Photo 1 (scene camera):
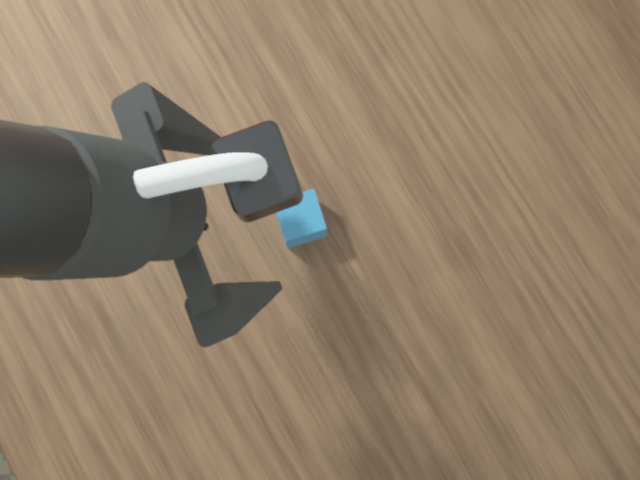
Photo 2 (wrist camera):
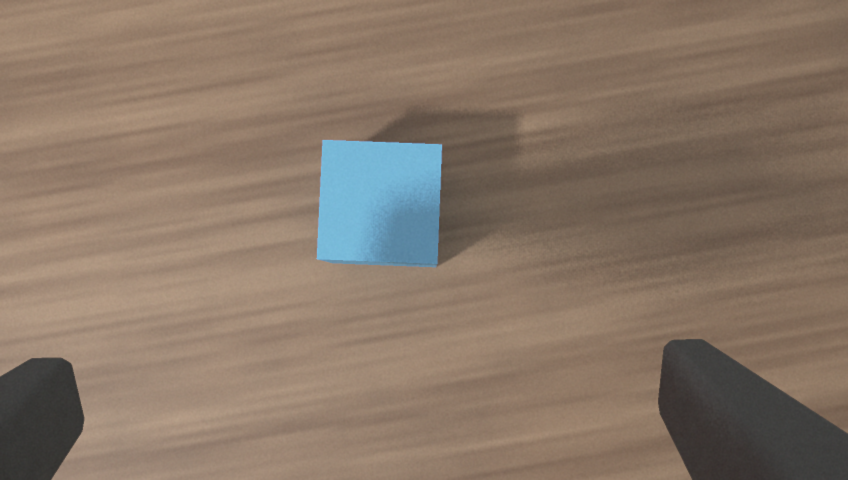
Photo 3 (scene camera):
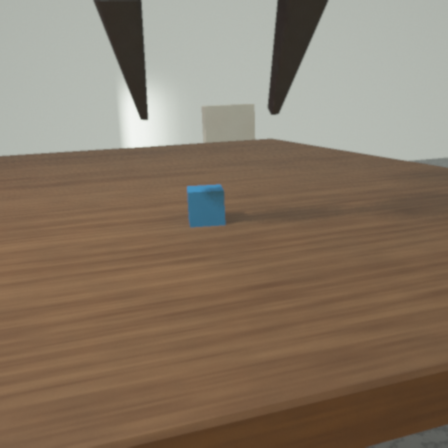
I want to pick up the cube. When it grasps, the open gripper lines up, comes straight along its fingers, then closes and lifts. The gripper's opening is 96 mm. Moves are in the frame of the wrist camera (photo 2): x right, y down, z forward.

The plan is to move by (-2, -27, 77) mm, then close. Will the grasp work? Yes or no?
Yes

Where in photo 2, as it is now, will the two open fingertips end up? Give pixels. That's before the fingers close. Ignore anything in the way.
(204, 233) and (558, 223)

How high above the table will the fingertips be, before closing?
22 mm
